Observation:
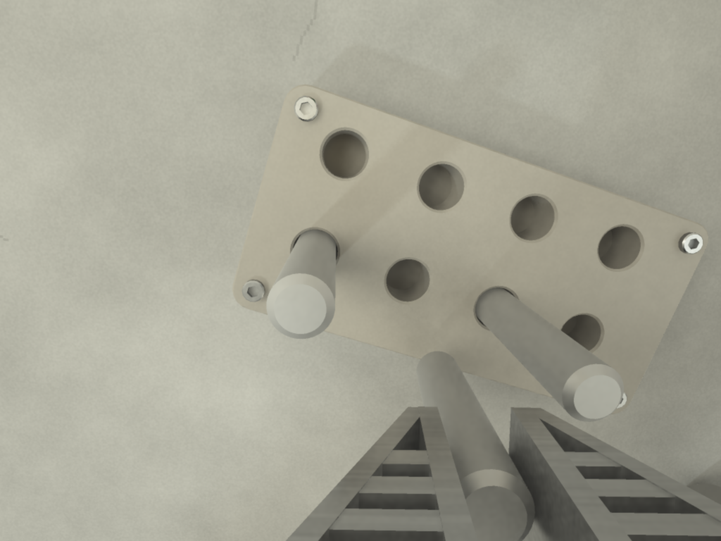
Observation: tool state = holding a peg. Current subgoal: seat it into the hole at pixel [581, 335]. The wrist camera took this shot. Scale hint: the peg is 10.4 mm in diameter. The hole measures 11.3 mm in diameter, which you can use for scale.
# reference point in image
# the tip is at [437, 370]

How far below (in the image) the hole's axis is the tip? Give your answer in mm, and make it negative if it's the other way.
5.3

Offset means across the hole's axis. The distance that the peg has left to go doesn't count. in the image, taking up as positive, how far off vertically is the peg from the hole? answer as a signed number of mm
-5.3 mm

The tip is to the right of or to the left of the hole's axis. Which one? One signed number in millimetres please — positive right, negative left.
-40.9

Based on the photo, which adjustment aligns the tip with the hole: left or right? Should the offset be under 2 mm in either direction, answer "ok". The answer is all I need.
right

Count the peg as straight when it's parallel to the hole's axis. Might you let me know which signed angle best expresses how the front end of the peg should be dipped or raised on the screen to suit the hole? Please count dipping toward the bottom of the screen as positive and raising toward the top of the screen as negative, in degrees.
-9°

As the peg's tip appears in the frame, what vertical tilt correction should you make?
Tip tilted up
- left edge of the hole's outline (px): [561, 335]
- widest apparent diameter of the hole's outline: 43 px
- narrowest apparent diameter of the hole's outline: 37 px
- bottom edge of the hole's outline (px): [579, 354]
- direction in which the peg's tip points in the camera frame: [0.06, -0.07, 1.00]
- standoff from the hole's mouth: 8.5 mm
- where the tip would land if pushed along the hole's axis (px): [430, 356]
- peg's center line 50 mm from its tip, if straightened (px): [512, 523]
